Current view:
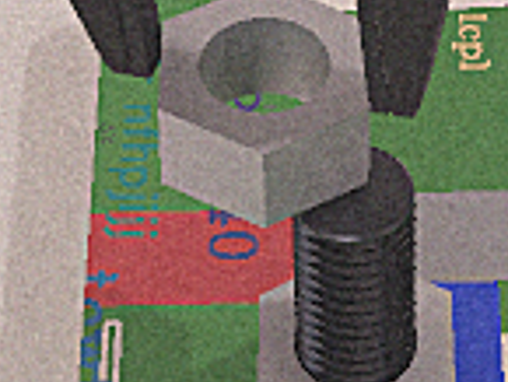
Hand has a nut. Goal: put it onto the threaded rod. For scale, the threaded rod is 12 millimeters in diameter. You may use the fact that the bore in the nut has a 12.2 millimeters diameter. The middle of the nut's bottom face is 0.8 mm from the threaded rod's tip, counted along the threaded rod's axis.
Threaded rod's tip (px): (353, 190)
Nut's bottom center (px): (265, 140)
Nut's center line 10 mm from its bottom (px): (264, 65)
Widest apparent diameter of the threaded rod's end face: 123 px
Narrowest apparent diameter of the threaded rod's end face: 98 px
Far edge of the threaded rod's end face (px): (350, 141)
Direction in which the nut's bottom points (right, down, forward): [-0.01, 0.79, 0.62]
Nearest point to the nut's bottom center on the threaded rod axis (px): (353, 184)
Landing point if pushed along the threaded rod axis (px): (265, 145)
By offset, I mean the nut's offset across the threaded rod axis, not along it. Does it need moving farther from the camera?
No.
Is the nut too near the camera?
No
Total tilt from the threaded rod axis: 4°
